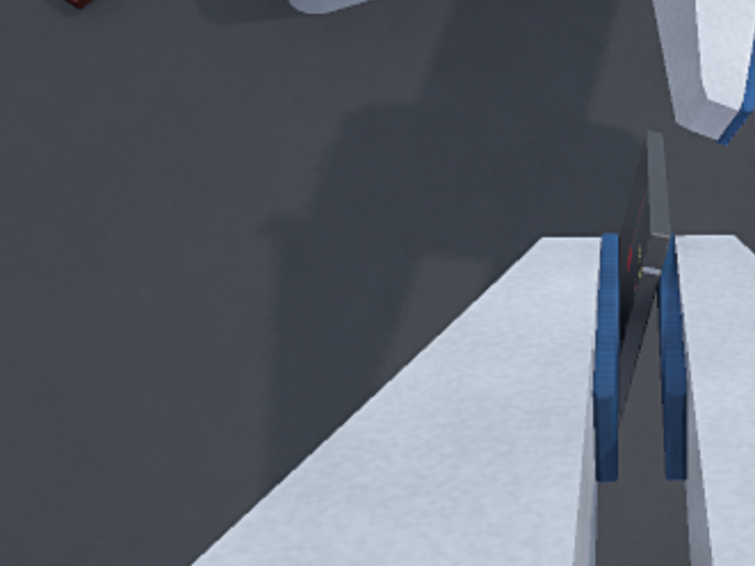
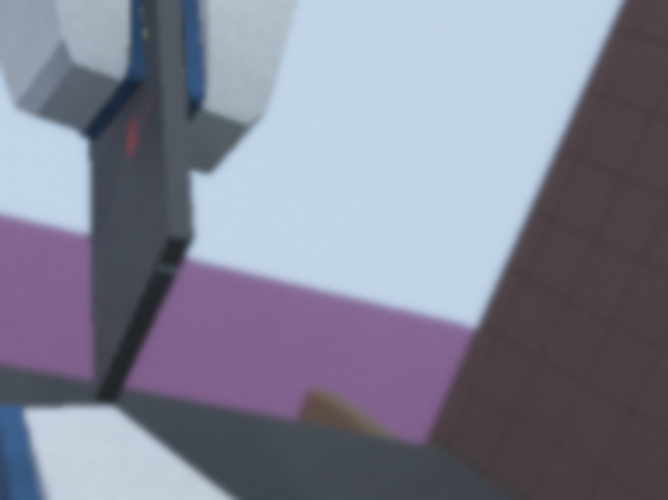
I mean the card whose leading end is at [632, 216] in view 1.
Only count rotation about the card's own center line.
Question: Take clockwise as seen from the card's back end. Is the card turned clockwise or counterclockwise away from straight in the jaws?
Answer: clockwise
